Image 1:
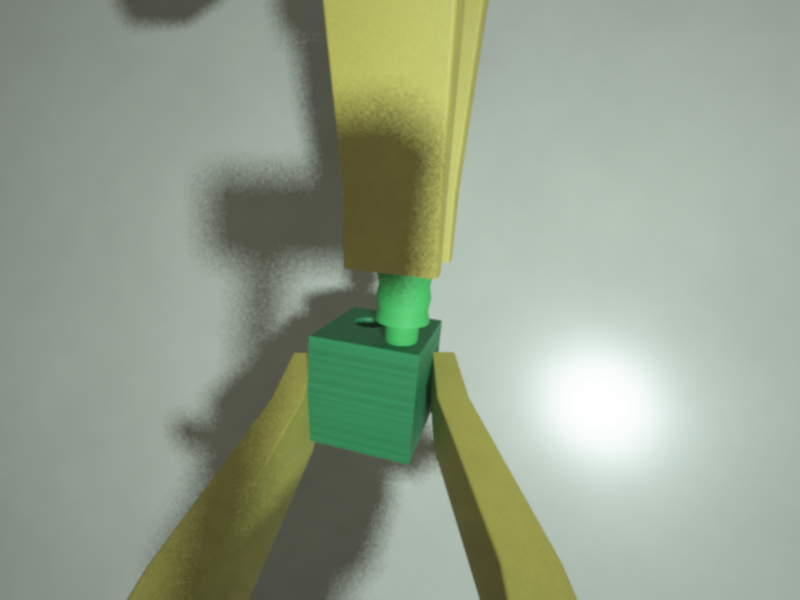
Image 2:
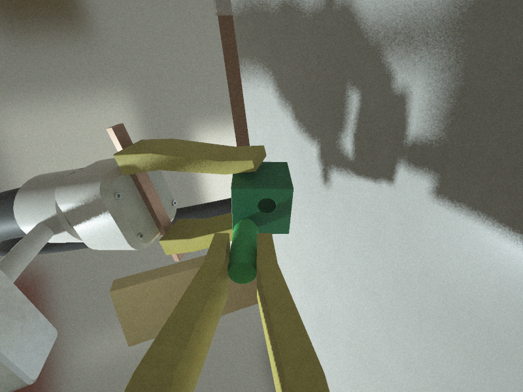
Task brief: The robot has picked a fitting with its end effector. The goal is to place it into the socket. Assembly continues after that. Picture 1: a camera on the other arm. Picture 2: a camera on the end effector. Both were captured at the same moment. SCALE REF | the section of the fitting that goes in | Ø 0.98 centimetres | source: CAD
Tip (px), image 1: x=400, y=339
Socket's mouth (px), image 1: x=370, y=322
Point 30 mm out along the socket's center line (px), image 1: x=376, y=229
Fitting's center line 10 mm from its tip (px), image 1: x=403, y=307
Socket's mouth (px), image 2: x=267, y=205
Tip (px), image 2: x=246, y=224
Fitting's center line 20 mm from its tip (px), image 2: x=244, y=248
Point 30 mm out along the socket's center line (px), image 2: x=269, y=241
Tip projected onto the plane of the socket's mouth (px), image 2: x=246, y=224
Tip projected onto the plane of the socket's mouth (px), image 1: x=400, y=340

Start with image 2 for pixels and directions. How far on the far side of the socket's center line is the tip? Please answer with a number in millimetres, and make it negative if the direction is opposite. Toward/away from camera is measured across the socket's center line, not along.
13.2

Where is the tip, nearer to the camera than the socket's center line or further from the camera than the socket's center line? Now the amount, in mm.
13.2 mm further

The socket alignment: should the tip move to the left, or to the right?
Right

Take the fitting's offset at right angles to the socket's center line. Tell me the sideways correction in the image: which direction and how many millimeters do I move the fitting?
Right, 12.1 mm

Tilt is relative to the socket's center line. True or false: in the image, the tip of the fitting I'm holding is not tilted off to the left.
True

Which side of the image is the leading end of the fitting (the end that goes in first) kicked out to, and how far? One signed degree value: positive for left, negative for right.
-1.9°
